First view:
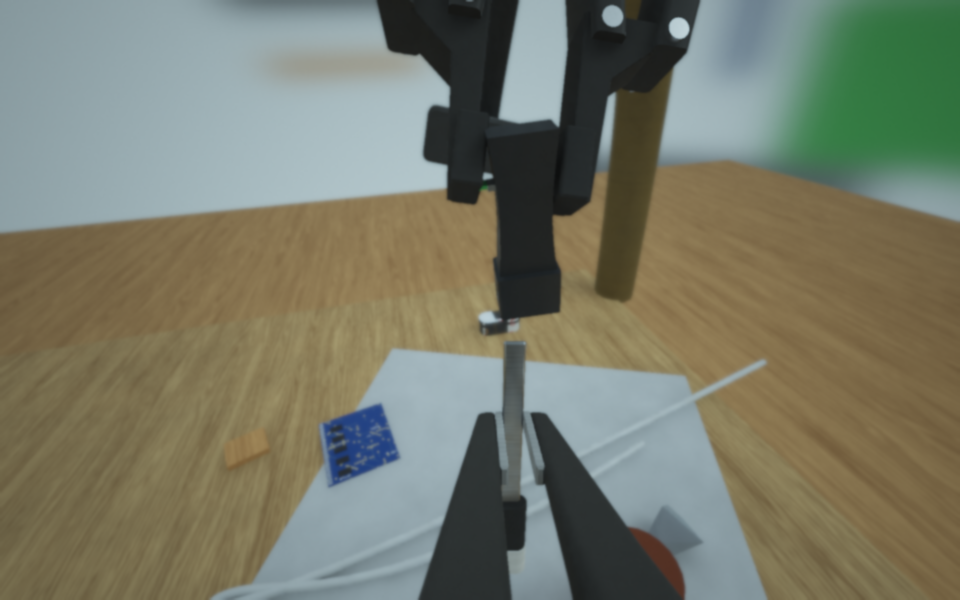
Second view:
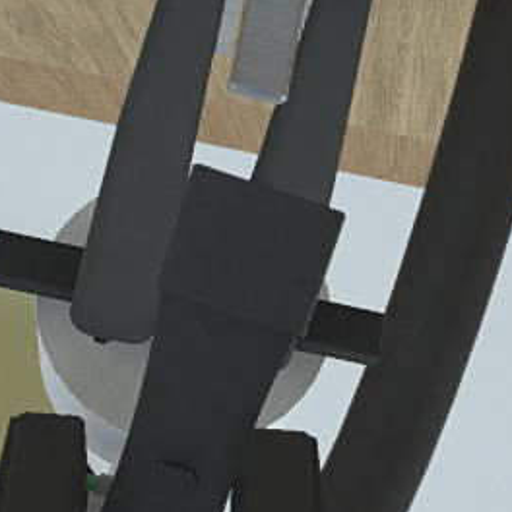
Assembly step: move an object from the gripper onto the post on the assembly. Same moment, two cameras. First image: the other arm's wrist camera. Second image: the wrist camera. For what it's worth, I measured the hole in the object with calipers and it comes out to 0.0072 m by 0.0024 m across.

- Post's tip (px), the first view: (515, 341)
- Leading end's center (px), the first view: (527, 304)
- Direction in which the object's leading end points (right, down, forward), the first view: [0.10, 0.77, 0.62]
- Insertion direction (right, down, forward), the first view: [0.00, 0.95, 0.32]
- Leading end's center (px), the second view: (269, 193)
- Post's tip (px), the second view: (256, 97)
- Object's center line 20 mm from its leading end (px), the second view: (210, 370)
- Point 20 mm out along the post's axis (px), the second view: (223, 266)
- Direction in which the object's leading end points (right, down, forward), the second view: [0.31, -0.94, -0.15]
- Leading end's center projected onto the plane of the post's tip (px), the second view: (286, 99)
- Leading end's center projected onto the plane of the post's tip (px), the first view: (525, 340)
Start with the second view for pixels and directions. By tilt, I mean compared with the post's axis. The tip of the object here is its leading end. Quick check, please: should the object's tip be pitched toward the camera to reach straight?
No
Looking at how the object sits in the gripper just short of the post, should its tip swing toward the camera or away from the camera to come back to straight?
Its tip should swing 19° away from the camera.
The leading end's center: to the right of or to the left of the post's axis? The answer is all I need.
Right
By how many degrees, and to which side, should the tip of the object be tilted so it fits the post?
8° to the left
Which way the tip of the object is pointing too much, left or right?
It points too much to the right.
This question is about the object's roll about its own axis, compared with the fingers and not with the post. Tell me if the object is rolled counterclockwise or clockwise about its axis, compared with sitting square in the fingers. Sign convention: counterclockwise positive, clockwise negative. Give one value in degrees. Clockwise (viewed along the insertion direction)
5
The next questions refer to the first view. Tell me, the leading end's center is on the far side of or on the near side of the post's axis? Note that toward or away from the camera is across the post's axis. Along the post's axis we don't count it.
Far side
